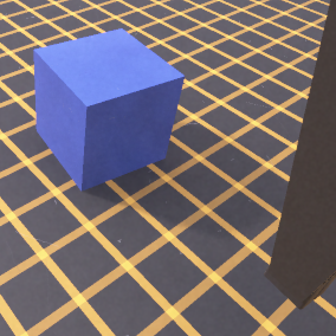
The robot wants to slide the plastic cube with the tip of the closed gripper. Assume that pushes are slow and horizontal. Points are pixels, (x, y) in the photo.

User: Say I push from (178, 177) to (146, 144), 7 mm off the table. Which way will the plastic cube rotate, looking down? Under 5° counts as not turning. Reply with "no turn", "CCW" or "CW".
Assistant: CCW
